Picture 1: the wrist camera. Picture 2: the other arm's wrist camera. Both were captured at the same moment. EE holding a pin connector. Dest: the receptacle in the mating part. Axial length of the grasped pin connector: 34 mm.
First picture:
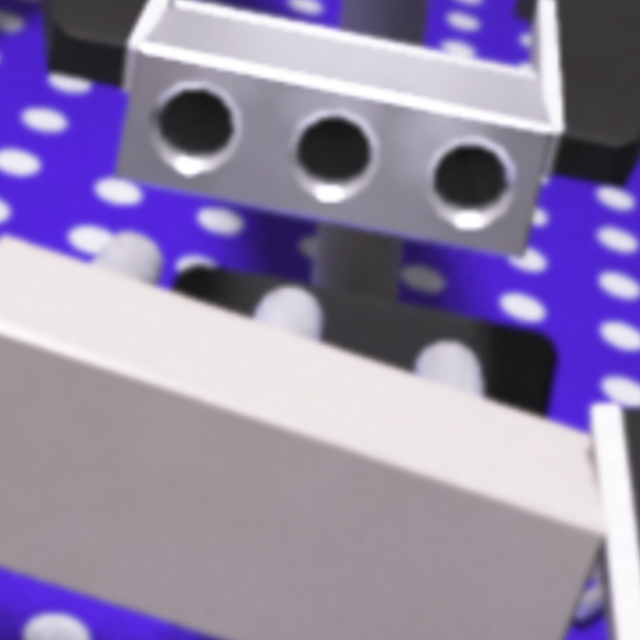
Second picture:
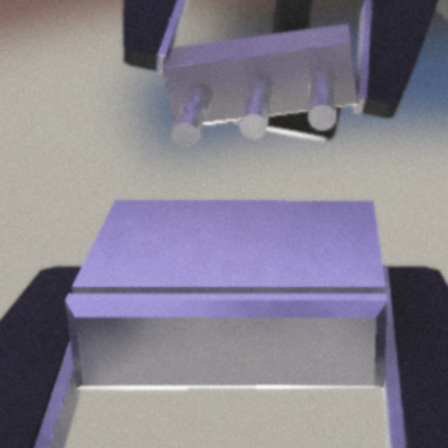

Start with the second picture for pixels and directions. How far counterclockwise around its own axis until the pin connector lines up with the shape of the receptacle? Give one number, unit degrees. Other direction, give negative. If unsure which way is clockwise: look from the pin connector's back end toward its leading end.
8

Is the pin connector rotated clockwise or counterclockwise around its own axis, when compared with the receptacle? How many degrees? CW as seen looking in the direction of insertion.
Clockwise, 8 degrees

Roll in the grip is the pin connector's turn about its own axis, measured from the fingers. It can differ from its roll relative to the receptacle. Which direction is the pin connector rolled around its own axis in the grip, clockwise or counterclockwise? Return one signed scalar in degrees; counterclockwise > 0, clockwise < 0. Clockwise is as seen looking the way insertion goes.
-20

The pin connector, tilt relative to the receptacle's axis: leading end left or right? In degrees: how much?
0 degrees

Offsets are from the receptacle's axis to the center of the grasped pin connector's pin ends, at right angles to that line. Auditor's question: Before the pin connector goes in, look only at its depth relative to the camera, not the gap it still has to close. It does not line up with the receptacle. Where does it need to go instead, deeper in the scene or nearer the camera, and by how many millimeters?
Deeper in the scene, 5 mm

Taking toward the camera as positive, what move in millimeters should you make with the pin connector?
-5 mm
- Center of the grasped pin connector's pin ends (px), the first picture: (289, 319)
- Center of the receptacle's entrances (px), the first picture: (333, 154)
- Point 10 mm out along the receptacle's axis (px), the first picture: (327, 184)
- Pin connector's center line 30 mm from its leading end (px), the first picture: (250, 496)
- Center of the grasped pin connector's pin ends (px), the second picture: (253, 126)
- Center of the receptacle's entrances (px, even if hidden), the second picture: (245, 236)
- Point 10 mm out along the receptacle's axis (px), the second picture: (251, 203)
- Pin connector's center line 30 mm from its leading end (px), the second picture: (264, 71)
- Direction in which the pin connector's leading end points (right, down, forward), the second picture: [0.01, 0.35, -0.94]
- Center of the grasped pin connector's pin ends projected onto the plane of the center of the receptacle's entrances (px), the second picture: (239, 202)
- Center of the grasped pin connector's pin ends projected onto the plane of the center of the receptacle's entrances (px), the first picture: (311, 214)
